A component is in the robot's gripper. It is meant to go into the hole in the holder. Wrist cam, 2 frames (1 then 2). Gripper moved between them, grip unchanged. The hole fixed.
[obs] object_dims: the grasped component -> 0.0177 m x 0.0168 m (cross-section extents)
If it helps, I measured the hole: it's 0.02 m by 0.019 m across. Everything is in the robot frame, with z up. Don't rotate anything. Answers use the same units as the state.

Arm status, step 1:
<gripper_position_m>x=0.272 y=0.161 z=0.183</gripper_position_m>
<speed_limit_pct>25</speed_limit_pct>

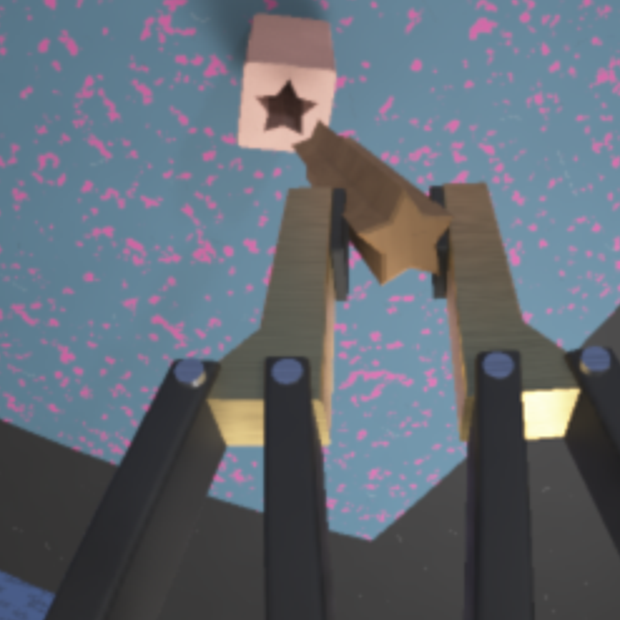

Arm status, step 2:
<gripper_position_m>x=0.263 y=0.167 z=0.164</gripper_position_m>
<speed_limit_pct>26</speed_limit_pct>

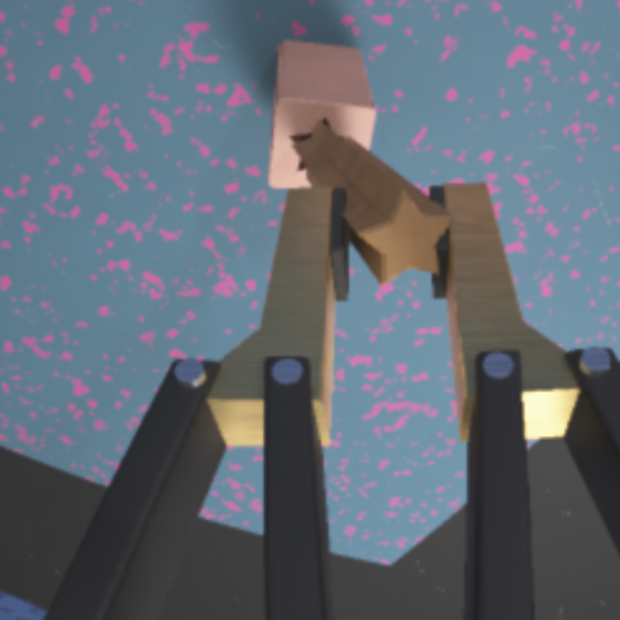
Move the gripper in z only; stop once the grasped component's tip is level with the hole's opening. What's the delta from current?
x=0.000 y=0.000 z=-0.002
